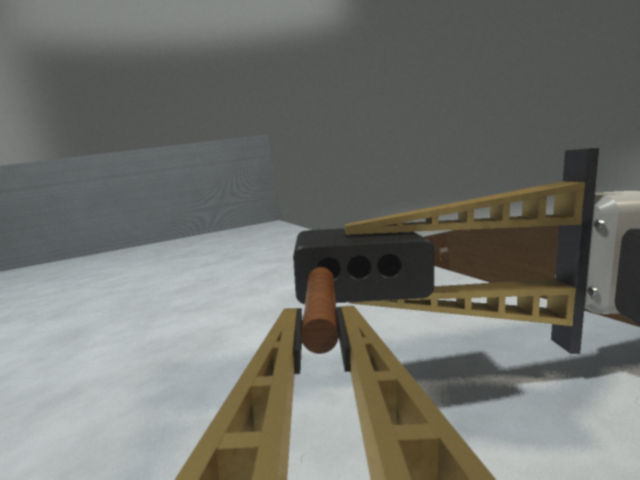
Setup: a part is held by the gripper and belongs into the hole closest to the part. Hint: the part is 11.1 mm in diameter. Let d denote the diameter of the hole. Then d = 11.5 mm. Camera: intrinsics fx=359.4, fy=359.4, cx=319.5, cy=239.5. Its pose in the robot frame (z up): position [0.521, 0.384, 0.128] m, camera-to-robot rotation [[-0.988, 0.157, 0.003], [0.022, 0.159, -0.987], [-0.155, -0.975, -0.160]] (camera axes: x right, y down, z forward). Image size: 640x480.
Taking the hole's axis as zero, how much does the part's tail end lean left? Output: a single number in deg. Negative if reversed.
2

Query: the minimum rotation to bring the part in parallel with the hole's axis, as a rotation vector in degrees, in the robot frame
[0, 0, 2]

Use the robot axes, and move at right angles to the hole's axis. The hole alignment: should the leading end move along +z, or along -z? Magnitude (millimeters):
0.8 mm +z

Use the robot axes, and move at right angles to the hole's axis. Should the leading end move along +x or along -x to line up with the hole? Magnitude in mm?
4.3 mm -x

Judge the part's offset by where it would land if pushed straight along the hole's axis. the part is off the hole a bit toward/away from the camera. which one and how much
away, 0.8 mm

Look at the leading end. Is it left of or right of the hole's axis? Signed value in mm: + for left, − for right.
4.3

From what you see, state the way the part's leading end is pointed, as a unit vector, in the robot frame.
[-0.04, -1.00, 0.02]

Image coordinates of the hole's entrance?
[328, 269]

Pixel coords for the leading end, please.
[321, 279]

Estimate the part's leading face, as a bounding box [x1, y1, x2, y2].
[308, 267, 333, 291]

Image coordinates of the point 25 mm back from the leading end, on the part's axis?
[320, 299]

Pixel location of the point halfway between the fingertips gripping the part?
[319, 317]

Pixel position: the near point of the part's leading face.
[319, 267]

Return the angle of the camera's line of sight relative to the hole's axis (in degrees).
16

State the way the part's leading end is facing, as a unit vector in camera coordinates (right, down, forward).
[0.01, -0.19, 0.98]

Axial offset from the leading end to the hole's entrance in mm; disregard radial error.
11.8 mm

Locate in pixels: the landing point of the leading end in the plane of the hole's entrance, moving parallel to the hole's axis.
[320, 272]

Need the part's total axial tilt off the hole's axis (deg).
2
